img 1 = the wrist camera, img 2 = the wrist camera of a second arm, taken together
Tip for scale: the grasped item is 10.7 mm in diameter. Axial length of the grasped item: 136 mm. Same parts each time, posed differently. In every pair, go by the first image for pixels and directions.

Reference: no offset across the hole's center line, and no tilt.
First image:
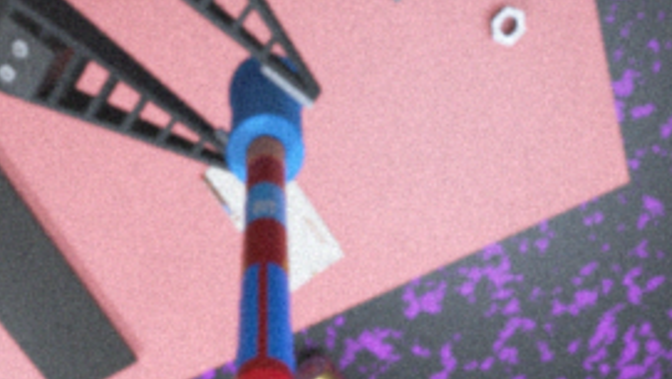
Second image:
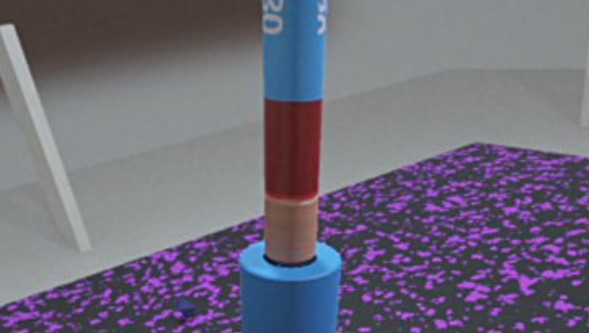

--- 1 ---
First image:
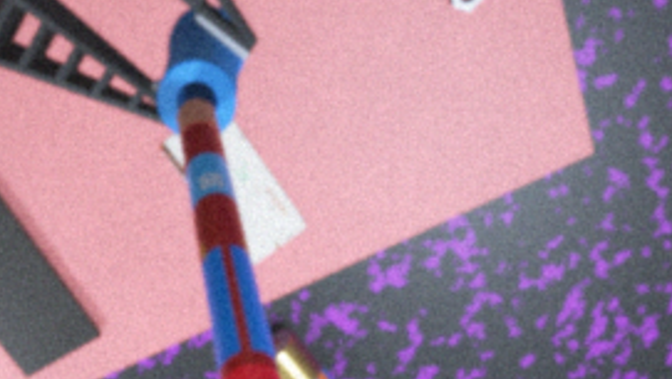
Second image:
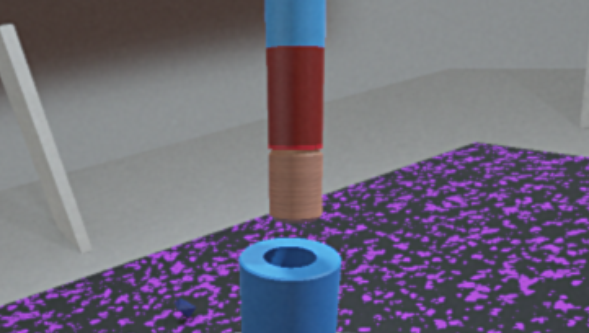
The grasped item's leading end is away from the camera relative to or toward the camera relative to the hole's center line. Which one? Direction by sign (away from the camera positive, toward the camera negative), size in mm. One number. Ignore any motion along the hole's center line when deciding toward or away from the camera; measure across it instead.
1.3

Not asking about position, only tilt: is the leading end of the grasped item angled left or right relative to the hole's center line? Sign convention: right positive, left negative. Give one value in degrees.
-9.4

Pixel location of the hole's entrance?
[196, 102]

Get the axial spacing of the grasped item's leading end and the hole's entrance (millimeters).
7.7

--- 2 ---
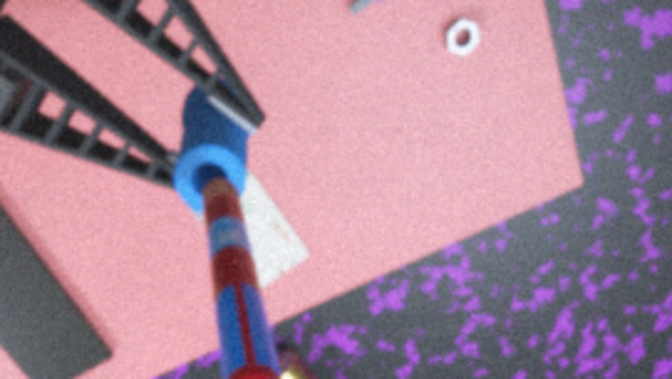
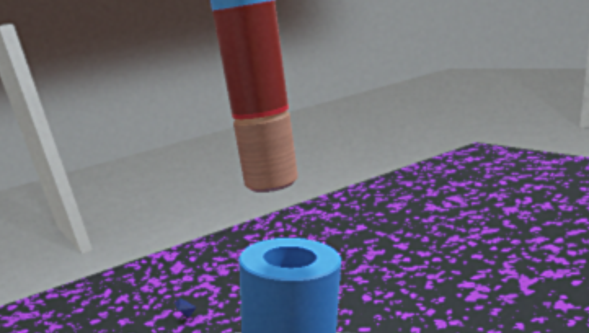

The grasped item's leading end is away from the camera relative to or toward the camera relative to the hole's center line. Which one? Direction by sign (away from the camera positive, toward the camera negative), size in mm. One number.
-2.5

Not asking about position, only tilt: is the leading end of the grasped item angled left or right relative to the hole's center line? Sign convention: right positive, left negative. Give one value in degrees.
-4.9

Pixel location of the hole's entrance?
[210, 180]

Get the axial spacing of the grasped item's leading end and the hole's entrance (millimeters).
14.3

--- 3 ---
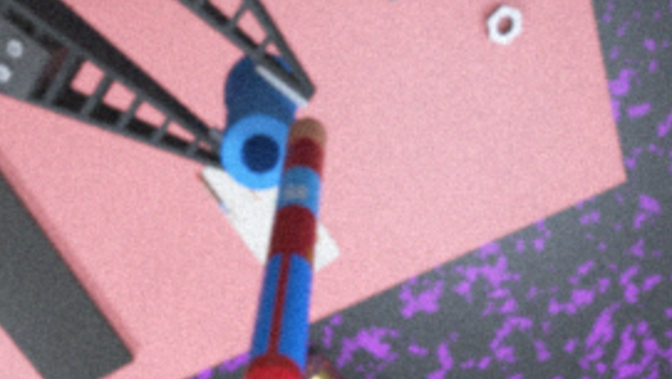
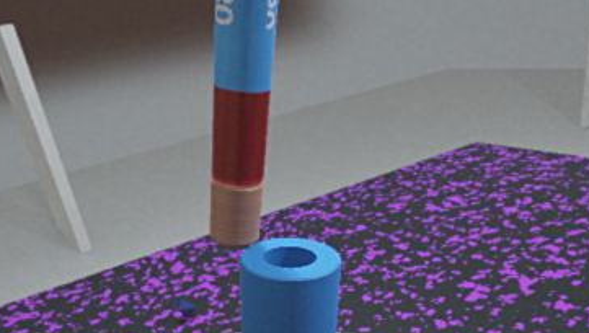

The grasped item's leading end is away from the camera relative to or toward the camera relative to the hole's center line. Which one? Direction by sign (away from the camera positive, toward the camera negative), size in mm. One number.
-5.0

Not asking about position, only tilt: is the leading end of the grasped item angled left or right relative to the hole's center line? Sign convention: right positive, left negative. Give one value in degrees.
5.3

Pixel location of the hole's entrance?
[260, 154]

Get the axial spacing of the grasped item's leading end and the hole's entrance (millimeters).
1.2
